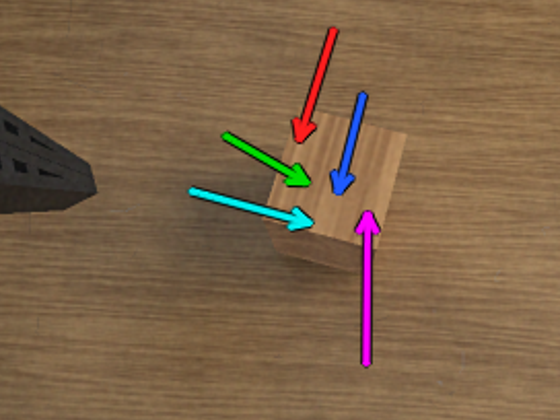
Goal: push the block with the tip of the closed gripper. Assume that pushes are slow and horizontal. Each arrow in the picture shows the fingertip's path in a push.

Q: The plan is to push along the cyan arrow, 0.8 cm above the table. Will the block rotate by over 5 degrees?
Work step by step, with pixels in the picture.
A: The push goes from (191, 191) to (308, 222).
In the picture, it goes mostly right.
The center of mass is at (335, 198). Projected to the push's height, it's at (334, 212).
The push's line passes below the center of mass.
Pushing right, below the center of mass, turns it counterclockwise.
Answer: Yes
